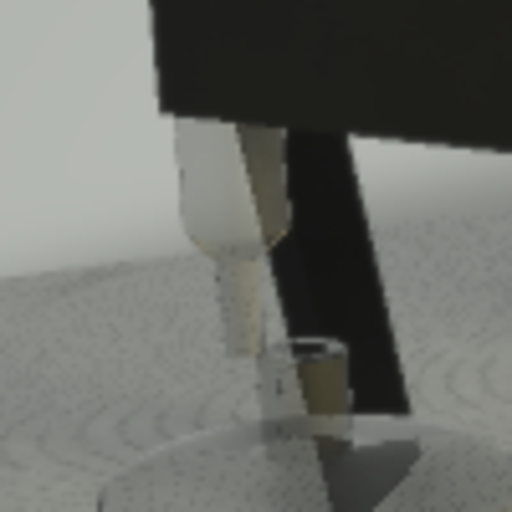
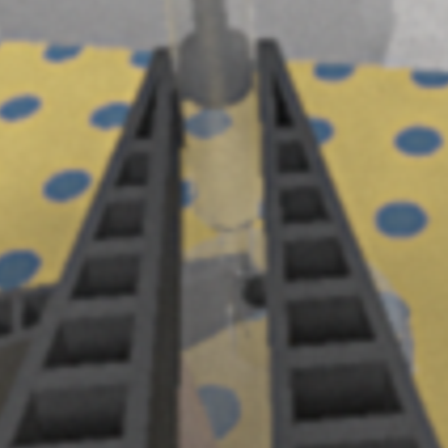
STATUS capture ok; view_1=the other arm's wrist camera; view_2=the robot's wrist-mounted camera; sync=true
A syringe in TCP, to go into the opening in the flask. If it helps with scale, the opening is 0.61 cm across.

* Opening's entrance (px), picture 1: x=301, y=348
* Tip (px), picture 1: x=245, y=354
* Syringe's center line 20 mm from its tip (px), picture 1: x=232, y=174
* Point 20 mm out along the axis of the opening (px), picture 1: x=290, y=172
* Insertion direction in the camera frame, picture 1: [0.05, 0.98, 0.21]
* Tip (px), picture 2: x=237, y=259
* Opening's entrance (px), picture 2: x=260, y=290
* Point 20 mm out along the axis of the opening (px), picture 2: x=253, y=203
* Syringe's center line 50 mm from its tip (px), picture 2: x=210, y=18
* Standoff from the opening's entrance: 0 mm
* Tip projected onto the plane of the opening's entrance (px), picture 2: x=237, y=260
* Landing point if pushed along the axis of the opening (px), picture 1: x=245, y=357
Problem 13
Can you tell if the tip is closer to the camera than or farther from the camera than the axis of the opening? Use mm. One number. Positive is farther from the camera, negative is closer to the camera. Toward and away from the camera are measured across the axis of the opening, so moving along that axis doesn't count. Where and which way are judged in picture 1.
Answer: -2
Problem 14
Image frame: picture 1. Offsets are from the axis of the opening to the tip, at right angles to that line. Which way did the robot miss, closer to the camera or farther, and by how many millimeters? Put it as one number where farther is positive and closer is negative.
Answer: -2 mm
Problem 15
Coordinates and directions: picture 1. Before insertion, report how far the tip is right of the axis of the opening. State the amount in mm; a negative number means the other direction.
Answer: -6
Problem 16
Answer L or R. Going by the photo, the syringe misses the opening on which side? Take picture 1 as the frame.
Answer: L
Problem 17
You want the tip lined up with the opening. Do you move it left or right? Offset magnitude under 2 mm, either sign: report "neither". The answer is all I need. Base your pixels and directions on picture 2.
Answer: Right
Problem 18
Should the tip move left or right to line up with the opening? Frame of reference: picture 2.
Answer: Right
